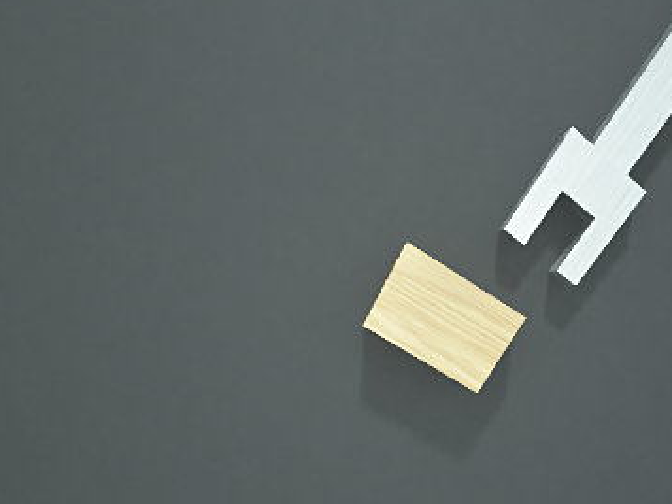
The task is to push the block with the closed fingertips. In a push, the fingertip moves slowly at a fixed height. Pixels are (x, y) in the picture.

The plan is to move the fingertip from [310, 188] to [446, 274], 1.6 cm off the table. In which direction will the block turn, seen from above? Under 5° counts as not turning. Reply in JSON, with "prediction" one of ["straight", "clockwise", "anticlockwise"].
{"prediction": "clockwise"}

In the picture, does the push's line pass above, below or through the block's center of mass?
Above it

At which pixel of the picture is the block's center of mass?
[441, 320]

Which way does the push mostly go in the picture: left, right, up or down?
right
